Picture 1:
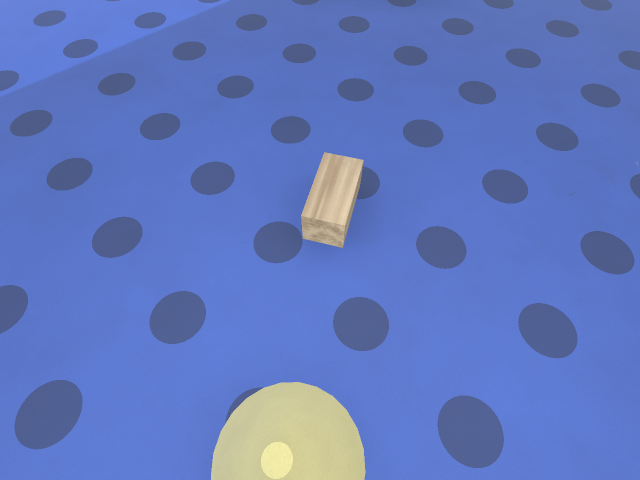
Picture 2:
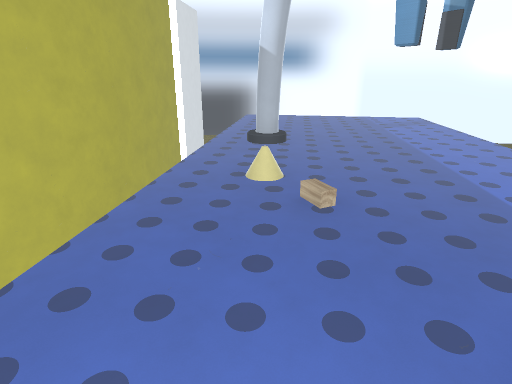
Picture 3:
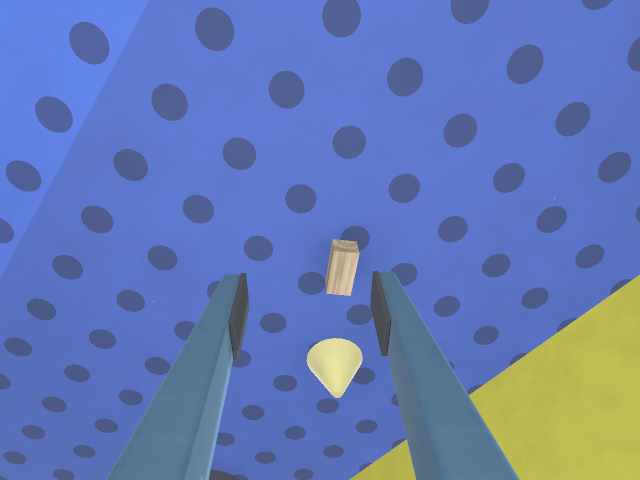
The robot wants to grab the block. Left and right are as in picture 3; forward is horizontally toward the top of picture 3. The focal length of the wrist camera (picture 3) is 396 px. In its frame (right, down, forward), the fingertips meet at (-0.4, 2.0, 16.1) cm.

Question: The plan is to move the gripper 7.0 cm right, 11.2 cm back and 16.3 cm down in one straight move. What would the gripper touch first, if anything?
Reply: The block
